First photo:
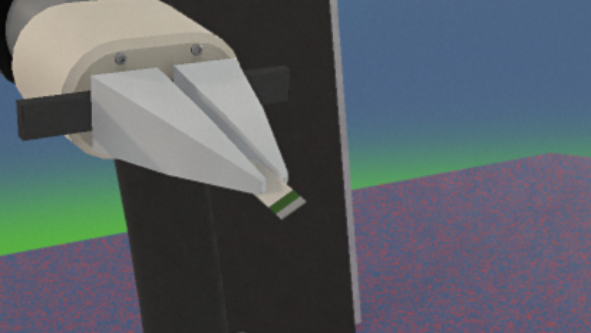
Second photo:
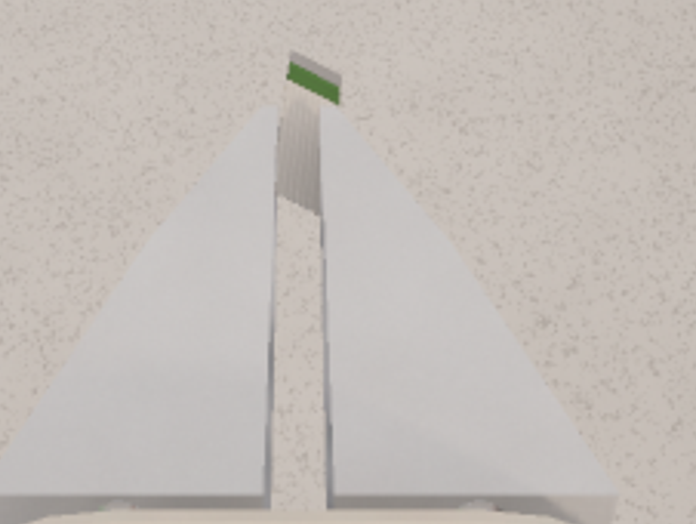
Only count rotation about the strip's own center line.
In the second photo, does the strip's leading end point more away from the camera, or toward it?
away

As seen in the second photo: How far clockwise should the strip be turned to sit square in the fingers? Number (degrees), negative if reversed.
-30

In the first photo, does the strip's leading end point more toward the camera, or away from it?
toward

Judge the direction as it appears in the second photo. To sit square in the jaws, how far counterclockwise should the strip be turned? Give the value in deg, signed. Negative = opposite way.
30
